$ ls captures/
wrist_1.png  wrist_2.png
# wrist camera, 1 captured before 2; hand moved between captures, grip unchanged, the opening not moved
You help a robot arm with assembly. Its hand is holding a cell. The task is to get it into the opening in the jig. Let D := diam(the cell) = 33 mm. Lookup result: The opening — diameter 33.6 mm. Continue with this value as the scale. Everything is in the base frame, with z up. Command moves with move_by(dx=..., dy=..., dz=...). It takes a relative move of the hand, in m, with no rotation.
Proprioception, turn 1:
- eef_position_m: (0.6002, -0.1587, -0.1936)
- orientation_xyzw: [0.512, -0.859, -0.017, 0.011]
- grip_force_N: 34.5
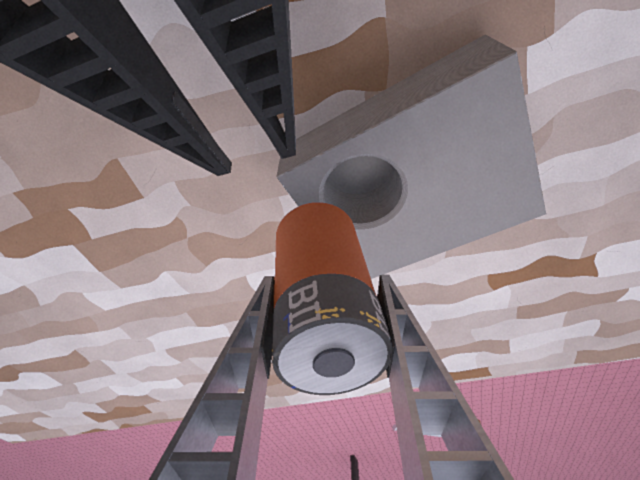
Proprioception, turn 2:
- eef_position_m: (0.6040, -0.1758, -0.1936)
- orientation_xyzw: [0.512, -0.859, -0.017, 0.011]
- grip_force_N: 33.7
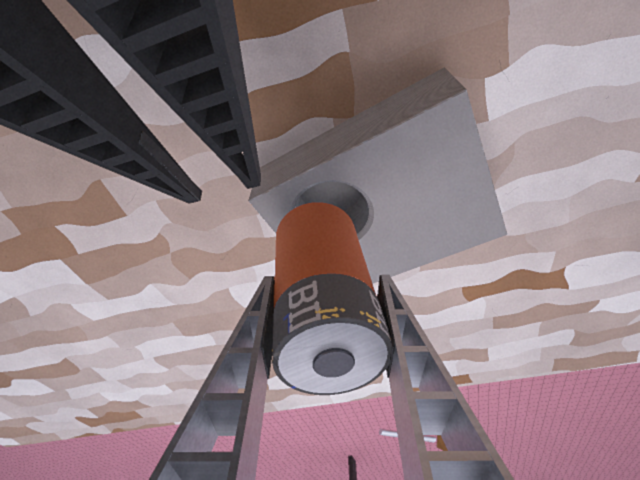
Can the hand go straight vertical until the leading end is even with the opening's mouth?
move_by(dx=0.0000, dy=0.0000, dz=-0.0136)
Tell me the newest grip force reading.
33.7 N
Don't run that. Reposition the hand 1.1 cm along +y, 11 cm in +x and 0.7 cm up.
move_by(dx=0.1100, dy=0.0110, dz=0.0070)
